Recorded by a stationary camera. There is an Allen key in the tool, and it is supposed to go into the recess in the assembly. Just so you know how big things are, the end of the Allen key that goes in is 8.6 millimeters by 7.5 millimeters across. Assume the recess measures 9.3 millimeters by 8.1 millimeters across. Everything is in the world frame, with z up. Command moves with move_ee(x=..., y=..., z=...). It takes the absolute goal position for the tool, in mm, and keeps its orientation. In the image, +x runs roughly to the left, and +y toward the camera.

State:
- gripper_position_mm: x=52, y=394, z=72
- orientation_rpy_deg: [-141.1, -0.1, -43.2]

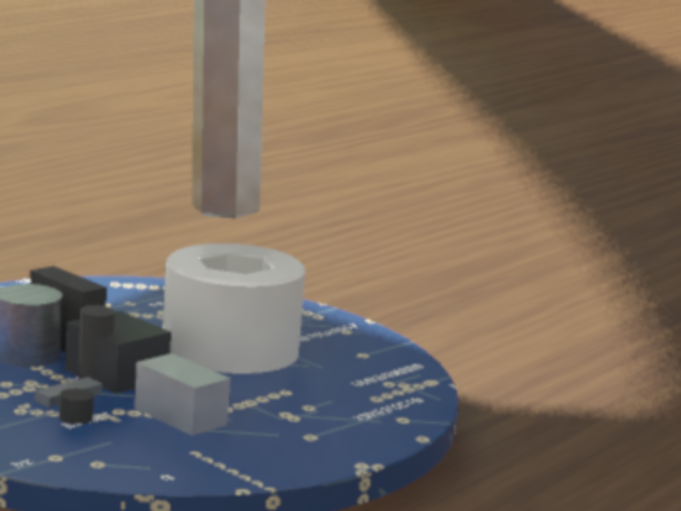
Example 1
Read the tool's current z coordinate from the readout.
72

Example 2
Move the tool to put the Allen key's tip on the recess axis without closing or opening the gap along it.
move_ee(x=50, y=397, z=72)
